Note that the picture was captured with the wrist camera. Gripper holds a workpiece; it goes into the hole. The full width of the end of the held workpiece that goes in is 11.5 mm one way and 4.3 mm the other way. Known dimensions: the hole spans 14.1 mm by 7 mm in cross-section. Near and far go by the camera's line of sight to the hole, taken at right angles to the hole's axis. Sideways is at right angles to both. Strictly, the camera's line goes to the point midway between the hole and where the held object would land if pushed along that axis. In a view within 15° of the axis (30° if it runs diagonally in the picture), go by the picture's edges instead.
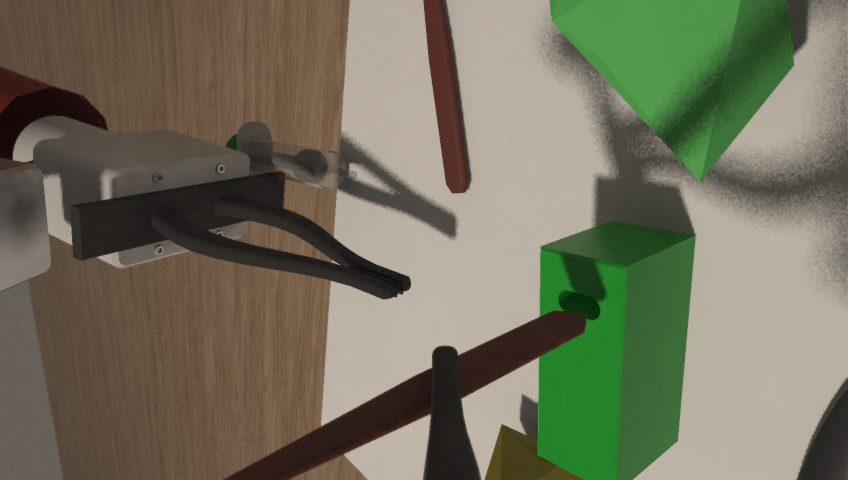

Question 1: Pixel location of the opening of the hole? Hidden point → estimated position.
(578, 305)
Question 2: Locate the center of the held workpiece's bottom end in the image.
(575, 318)
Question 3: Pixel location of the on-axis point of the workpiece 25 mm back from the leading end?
(515, 348)
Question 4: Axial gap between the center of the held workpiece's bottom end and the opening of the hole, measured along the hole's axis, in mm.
9.4 mm
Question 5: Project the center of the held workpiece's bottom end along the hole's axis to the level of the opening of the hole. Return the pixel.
(595, 308)
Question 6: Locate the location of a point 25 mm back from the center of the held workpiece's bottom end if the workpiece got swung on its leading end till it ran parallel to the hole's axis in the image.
(515, 348)
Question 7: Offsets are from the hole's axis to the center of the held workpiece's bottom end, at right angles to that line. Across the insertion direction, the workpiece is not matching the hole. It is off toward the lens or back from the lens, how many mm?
Toward the lens, 4.6 mm.
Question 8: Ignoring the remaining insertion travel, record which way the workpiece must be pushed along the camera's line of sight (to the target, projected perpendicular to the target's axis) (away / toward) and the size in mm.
Away, 4.6 mm
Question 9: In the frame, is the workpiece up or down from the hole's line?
It's down from the line in the frame.
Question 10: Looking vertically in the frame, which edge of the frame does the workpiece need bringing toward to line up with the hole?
The top edge
